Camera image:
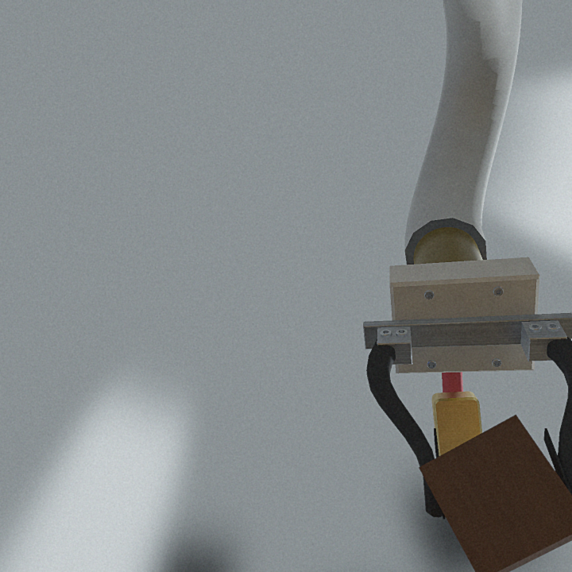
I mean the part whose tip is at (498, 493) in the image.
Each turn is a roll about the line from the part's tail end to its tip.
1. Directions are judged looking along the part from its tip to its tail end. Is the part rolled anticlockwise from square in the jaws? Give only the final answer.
yes
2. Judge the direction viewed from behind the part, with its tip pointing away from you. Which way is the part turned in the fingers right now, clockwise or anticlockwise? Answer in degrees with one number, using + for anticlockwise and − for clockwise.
-26
